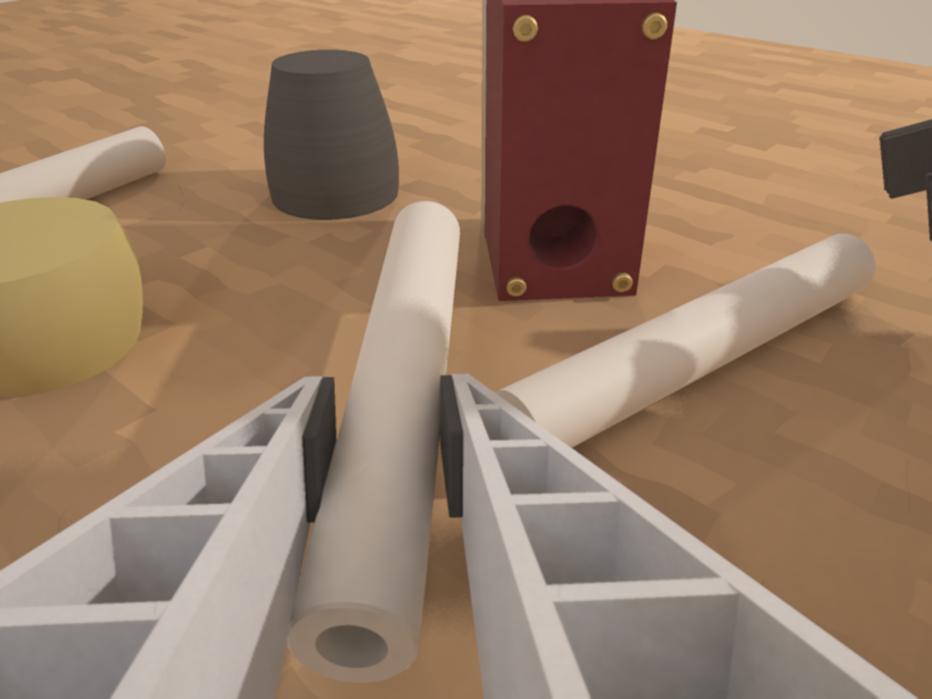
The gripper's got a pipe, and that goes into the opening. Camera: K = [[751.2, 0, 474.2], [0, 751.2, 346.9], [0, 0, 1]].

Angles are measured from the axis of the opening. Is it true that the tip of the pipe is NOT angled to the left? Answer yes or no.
yes
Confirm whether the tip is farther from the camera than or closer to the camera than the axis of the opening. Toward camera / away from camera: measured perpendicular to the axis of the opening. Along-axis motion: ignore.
Closer
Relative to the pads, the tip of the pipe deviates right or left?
Right
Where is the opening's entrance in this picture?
(563, 238)
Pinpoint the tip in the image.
(426, 231)
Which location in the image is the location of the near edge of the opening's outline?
(558, 207)
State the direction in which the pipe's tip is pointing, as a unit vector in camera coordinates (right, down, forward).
[0.03, -0.57, 0.82]
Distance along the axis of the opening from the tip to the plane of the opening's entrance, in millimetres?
2.1 mm
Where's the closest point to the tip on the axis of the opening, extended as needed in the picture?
(564, 241)
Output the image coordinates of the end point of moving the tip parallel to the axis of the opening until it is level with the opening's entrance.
(426, 228)
